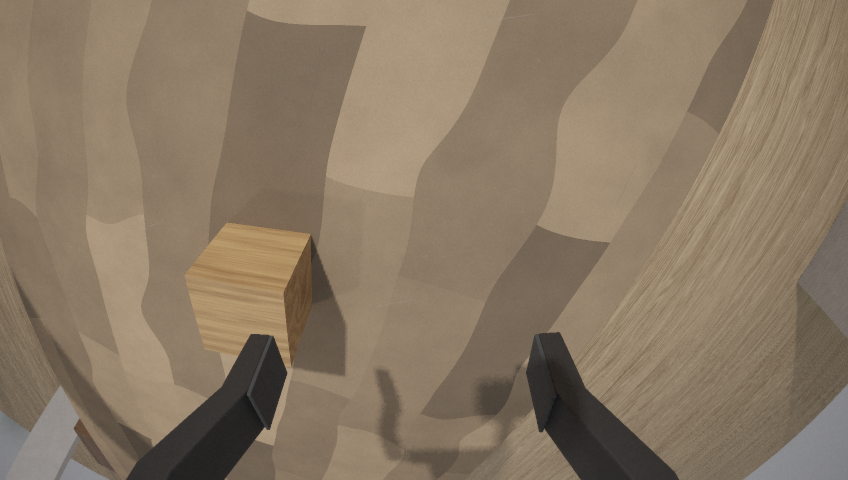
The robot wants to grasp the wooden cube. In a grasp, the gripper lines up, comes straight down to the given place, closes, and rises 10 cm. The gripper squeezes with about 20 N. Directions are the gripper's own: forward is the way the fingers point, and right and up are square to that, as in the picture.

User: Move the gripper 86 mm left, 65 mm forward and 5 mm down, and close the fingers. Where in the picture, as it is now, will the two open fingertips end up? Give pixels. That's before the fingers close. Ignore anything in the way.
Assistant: (177, 261) and (319, 261)

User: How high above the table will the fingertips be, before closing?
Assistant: 27 mm

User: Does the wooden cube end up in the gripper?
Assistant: Yes.

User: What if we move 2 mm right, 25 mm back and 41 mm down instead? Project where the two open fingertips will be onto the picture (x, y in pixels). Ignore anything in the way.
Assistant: (300, 473) and (528, 474)

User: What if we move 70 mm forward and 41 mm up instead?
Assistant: (309, 166) and (505, 161)
